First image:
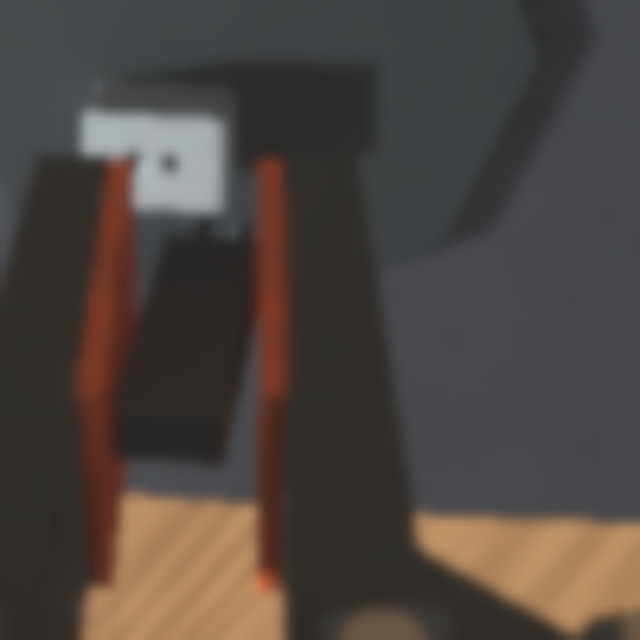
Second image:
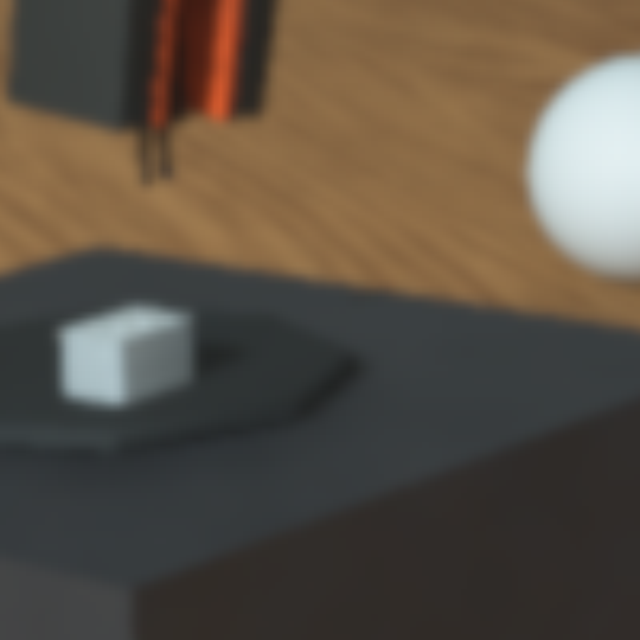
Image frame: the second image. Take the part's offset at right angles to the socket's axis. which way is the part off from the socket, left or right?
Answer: right
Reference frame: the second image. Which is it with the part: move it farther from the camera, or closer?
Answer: Move it closer to the camera, 7.8 mm.
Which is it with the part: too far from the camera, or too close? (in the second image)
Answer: Too far from the camera, 7.8 mm.
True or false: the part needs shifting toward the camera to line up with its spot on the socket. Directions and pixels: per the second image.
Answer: True
